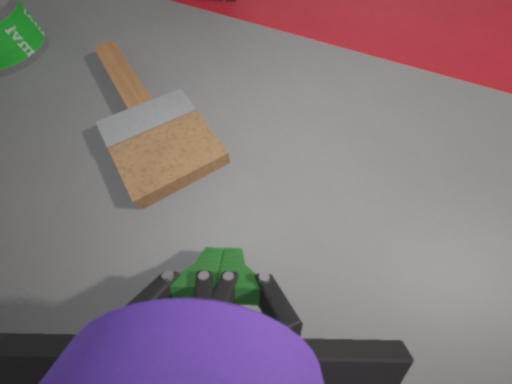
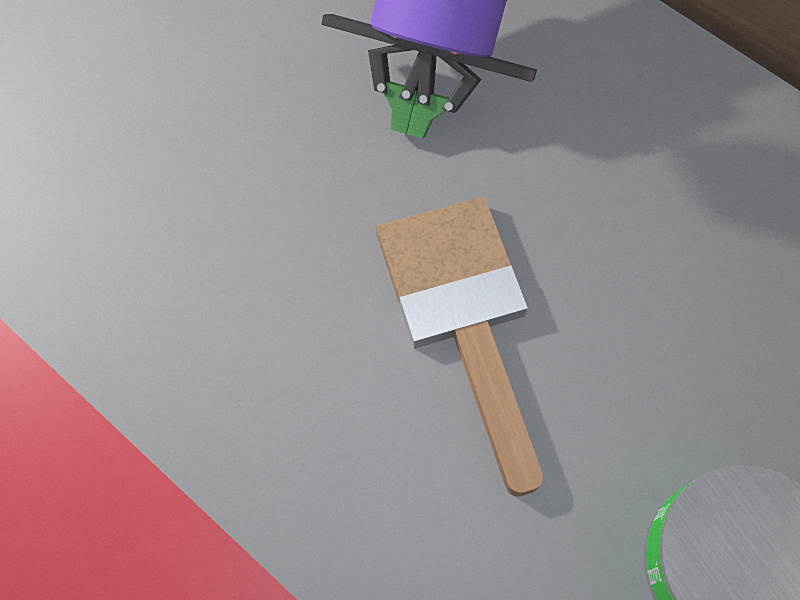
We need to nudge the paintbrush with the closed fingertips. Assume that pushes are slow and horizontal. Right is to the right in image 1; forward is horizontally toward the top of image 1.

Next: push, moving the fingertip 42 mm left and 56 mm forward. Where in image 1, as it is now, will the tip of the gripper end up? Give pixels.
(163, 164)

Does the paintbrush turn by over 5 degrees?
No

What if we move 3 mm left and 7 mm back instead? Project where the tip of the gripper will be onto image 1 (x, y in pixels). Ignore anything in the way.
(217, 268)

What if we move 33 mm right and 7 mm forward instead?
(285, 242)

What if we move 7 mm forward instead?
(224, 241)
